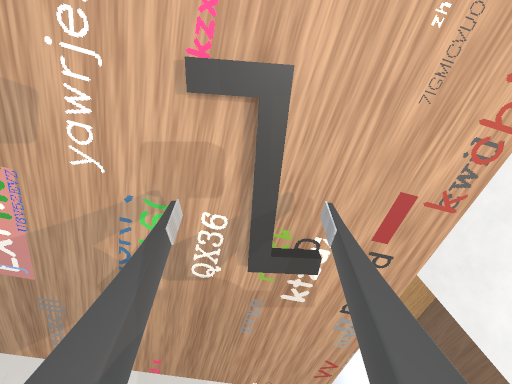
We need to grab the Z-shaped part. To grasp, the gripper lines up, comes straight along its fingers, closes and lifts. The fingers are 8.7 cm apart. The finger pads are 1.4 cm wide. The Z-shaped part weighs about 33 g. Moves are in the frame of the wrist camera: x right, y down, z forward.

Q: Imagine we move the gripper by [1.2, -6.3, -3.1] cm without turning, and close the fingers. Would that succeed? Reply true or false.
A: false
